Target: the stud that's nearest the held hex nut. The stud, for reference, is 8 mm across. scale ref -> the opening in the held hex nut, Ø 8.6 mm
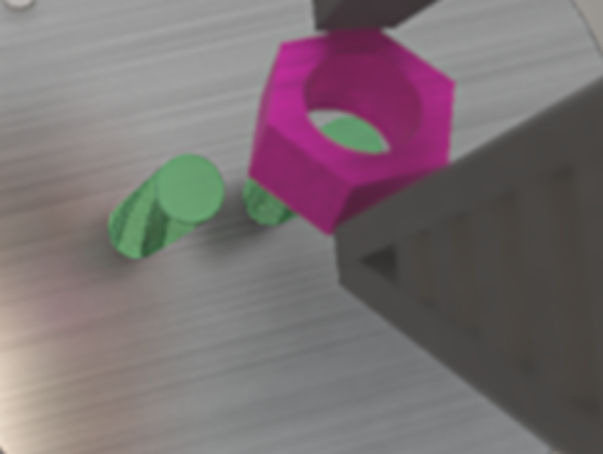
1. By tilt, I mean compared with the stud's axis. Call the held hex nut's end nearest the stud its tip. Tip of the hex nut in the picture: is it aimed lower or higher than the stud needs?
lower

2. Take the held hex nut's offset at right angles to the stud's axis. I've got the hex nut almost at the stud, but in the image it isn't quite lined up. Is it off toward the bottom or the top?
bottom

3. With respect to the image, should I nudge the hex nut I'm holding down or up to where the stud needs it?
up
